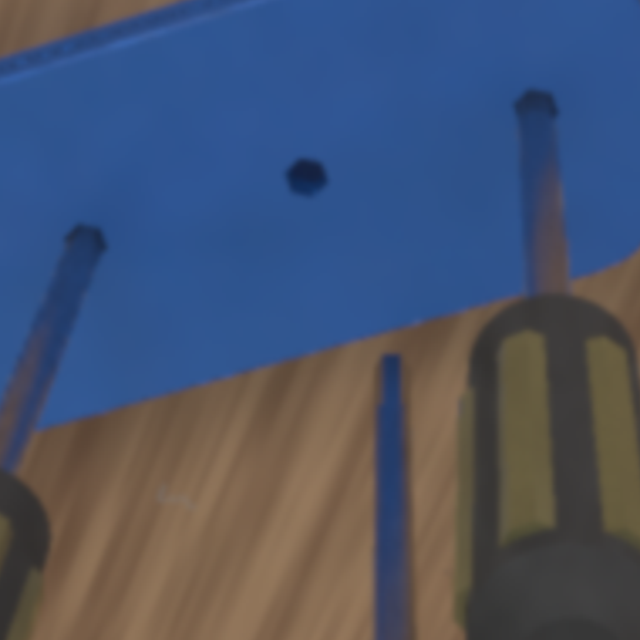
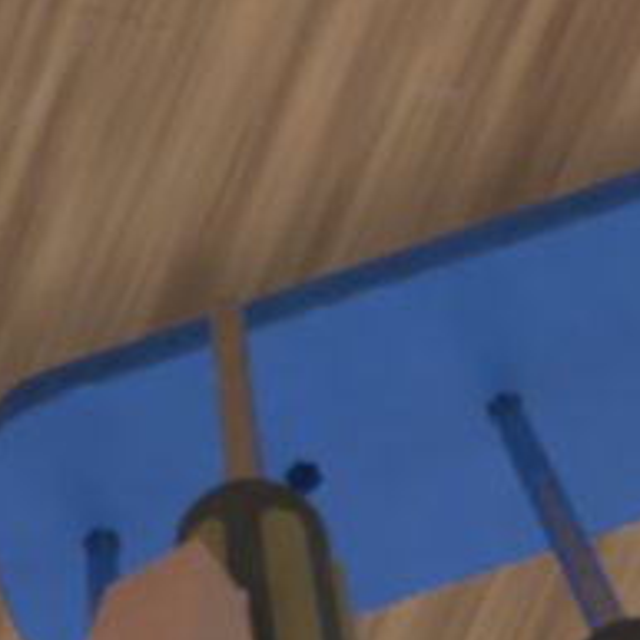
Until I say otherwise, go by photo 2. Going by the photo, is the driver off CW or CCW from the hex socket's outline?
It's off 14° CCW.

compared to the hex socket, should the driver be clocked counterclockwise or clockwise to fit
clockwise

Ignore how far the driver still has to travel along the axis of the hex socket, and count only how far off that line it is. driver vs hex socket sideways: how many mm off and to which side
4.0 mm, left

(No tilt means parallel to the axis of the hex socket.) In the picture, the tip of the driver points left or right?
right

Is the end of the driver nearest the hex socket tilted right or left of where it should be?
right

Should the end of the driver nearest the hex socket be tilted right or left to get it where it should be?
left

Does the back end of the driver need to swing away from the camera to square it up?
Yes

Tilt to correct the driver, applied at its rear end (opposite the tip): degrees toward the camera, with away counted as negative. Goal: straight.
-3°

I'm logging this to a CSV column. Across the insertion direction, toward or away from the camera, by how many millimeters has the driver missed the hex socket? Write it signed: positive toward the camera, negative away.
21.0
